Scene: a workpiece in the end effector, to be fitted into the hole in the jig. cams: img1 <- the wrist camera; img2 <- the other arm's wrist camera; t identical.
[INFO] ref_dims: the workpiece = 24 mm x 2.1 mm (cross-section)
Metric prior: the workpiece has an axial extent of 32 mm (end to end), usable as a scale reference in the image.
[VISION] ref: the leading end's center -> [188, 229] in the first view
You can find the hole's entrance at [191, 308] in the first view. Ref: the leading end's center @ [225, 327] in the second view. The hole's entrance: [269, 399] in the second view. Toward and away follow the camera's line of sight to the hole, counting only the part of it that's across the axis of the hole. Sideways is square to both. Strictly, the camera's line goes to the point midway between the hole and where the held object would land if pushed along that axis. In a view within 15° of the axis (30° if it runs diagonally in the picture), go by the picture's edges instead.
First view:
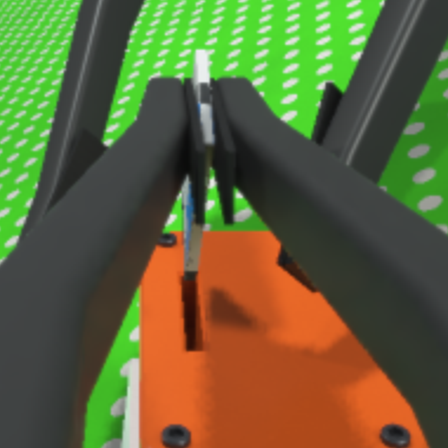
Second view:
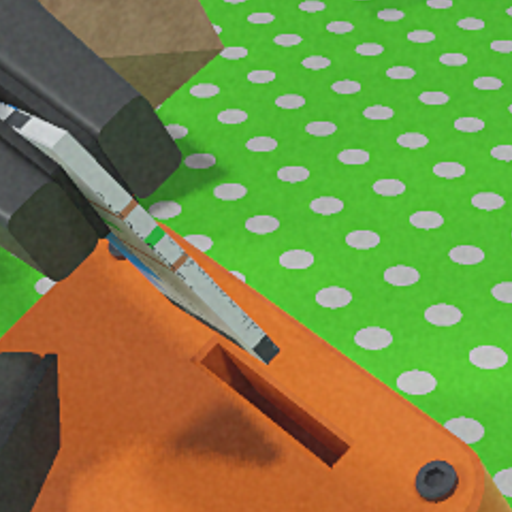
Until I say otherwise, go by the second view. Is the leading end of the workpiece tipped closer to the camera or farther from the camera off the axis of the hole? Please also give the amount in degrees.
18° closer
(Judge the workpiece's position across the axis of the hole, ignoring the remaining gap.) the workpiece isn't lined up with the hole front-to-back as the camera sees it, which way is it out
forward, toward the camera
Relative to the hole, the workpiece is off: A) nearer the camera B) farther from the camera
A
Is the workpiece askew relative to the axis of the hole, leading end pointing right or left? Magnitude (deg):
6° right
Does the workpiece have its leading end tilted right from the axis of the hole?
Yes
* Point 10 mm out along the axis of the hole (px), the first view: [193, 261]
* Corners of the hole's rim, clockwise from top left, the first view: [180, 272], [196, 272], [204, 349], [185, 349]
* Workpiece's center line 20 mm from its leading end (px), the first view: [198, 148]
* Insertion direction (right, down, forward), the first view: [-0.02, 0.94, 0.33]
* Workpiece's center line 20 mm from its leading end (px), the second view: [100, 202]
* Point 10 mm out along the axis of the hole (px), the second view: [232, 354]
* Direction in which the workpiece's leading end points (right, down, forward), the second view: [0.59, 0.62, 0.52]
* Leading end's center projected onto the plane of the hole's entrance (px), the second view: [283, 400]
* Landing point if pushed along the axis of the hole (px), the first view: [186, 303]
